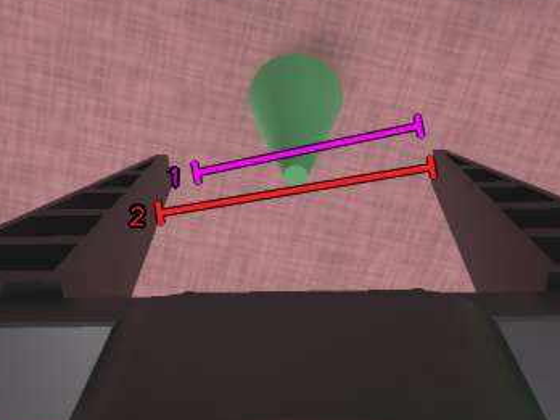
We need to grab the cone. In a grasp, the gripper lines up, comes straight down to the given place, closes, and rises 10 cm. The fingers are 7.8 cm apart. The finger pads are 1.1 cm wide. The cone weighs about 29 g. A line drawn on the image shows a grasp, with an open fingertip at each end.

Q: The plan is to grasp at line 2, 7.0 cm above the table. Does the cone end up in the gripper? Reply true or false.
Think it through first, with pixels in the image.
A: Open fingertips: [159, 213] and [432, 167]
Way in: clear.
Between the pads: nothing. They close 0.5 cm short of it.
Answer: false
